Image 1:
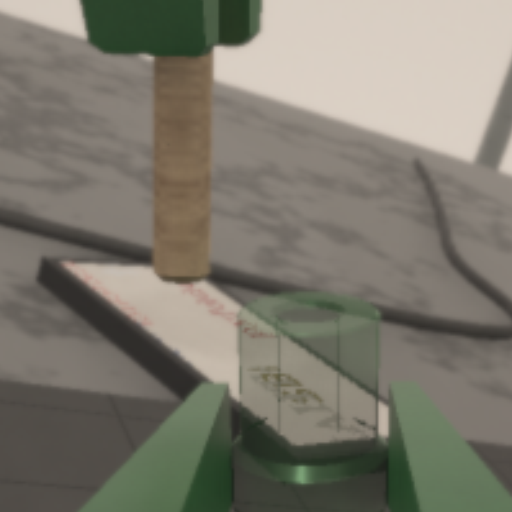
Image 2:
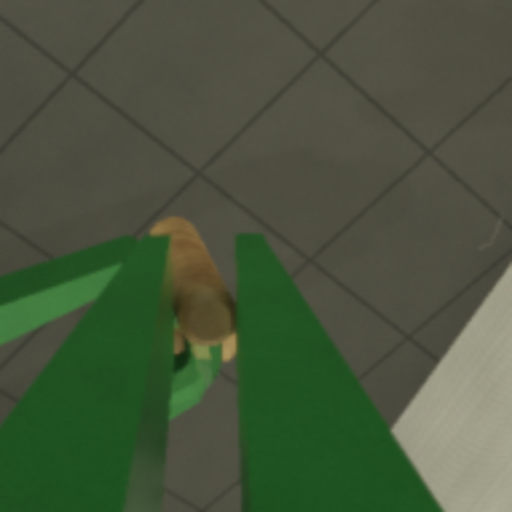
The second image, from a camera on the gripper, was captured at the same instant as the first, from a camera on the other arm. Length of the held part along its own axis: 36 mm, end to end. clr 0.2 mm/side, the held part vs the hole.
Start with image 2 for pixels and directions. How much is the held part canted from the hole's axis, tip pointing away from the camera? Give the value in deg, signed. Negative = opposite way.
0
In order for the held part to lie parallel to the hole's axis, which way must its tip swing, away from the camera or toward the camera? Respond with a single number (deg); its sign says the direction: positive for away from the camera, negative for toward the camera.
0
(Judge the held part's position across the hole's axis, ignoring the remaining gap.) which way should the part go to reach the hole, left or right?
left
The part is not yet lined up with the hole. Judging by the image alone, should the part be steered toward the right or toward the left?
Toward the left
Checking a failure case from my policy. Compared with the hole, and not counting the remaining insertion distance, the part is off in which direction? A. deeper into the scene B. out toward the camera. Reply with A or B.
B
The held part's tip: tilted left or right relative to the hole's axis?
left
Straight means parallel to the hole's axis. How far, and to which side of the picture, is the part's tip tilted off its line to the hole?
7° to the left
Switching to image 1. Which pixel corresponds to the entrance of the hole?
(308, 311)
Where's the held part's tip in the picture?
(181, 280)
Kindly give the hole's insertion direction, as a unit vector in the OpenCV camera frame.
[0.01, 0.93, 0.36]
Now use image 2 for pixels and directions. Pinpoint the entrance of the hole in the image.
(166, 353)
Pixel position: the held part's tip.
(172, 239)
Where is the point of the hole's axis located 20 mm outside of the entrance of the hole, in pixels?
(165, 407)
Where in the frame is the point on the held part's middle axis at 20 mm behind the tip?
(191, 280)
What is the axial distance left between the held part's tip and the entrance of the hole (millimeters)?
1.5
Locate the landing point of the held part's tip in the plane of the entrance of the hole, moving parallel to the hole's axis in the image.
(172, 236)
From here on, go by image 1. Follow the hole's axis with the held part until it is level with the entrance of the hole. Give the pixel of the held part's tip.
(182, 291)
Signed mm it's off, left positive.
16.1 mm
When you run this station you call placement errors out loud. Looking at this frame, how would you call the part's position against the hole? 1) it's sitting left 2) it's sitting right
1
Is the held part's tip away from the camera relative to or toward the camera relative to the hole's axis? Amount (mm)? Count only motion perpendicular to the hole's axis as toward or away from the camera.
10.2 mm away
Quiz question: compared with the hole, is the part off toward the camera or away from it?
Away from it
